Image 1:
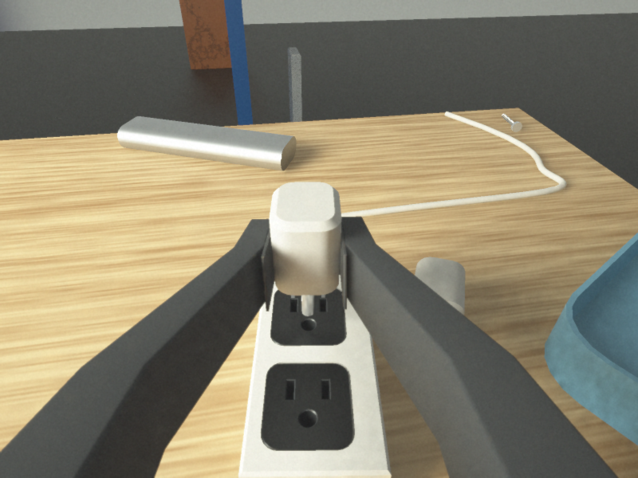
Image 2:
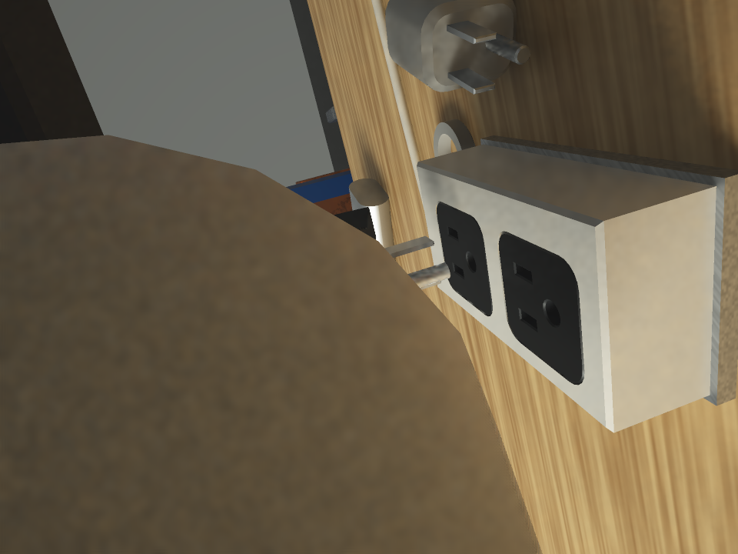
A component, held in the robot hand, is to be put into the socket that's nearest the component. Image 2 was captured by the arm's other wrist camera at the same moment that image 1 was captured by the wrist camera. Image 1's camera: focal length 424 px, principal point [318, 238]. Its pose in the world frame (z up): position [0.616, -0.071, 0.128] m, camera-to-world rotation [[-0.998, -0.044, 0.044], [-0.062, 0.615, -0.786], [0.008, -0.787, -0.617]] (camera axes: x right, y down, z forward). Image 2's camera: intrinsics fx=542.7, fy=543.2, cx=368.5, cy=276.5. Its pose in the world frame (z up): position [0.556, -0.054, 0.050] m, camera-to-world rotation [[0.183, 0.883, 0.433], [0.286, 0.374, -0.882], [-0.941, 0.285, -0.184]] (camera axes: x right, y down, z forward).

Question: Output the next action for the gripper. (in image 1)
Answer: It's lined up and straight, so slide it straight in.
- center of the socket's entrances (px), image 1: [308, 313]
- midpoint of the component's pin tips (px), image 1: [308, 301]
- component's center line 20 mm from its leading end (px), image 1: [307, 265]
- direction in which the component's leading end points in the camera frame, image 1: [0.00, 0.79, 0.61]
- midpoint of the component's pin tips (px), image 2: [440, 264]
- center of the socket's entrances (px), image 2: [462, 256]
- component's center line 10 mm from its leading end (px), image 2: [409, 273]
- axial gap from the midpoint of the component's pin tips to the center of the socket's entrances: 7 mm
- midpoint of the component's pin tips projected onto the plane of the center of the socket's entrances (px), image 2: [462, 257]
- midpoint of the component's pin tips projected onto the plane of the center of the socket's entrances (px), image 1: [308, 313]
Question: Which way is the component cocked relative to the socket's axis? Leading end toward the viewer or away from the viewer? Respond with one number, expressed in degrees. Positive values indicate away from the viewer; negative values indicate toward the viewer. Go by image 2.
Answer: 0
